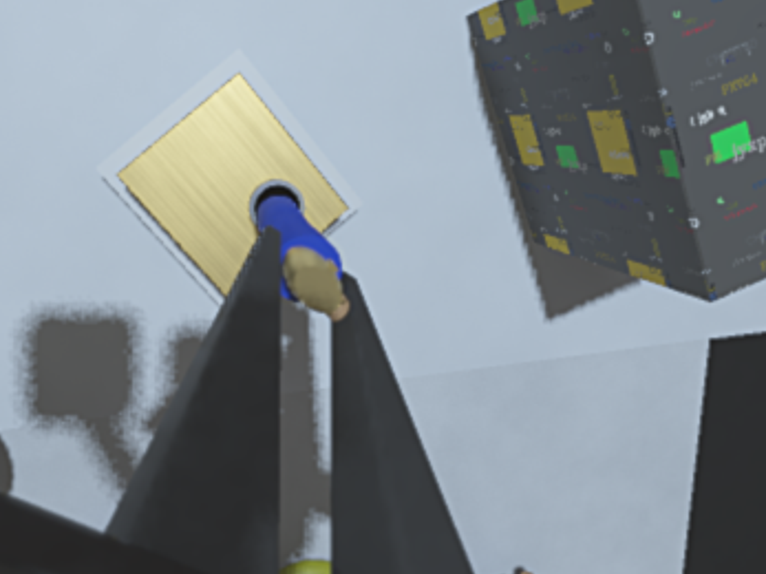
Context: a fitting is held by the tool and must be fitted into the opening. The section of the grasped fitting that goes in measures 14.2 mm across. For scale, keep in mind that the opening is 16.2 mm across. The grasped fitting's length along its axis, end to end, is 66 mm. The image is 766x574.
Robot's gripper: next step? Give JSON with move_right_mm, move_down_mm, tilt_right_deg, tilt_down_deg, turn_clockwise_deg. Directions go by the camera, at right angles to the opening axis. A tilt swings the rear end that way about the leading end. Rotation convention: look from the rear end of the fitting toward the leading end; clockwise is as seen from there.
{"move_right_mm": 1.1, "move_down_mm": -1.4, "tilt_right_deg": -2, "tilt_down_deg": -6, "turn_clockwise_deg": 0}
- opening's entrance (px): (277, 208)
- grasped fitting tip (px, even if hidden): (277, 216)
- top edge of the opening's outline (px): (277, 184)
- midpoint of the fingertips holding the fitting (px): (306, 257)
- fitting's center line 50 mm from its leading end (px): (305, 266)
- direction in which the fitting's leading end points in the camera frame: [-0.18, -0.26, 0.95]
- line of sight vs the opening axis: 9 degrees

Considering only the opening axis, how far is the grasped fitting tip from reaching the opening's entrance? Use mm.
Hard to tell from nearly end-on: about 2 to 24 mm. A side view would help.
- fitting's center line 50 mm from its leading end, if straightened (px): (298, 244)
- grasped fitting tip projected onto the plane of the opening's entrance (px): (274, 212)
